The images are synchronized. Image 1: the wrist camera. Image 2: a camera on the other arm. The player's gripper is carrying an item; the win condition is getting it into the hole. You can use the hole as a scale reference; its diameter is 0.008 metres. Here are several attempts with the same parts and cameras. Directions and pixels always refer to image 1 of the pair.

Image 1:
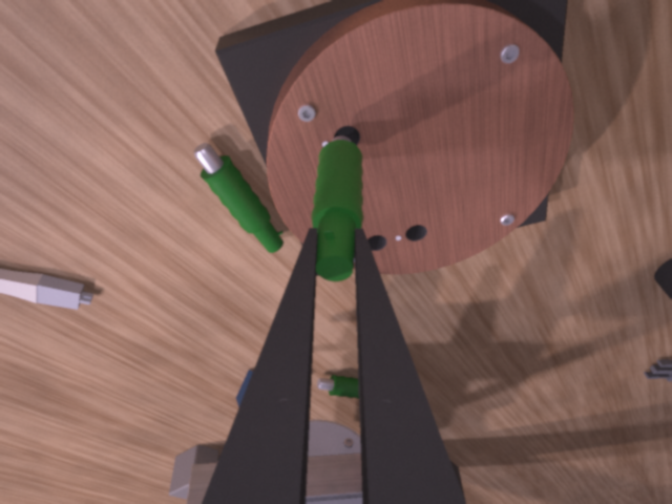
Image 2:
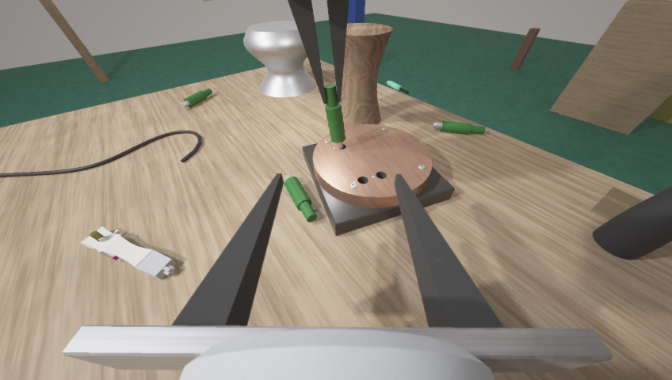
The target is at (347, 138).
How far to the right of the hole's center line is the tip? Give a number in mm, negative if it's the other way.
-2.1

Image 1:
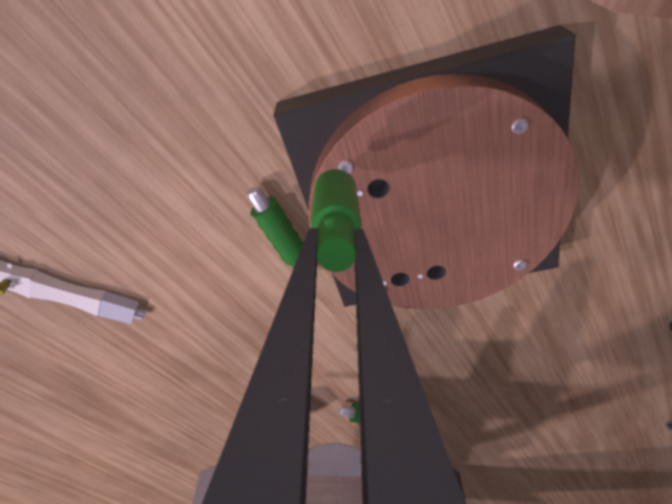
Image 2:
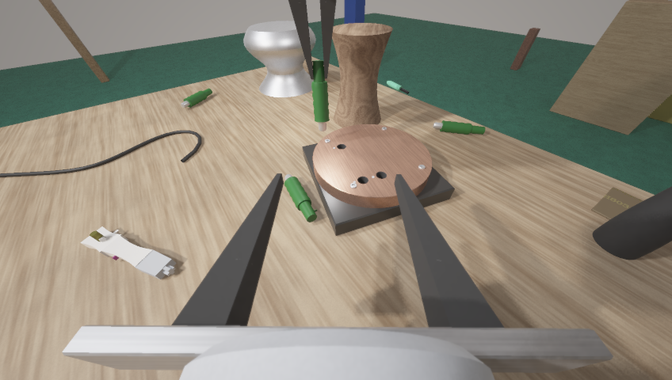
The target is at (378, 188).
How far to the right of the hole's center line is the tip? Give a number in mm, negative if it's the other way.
-15.2
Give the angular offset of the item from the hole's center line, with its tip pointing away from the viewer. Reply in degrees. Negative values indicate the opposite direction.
13
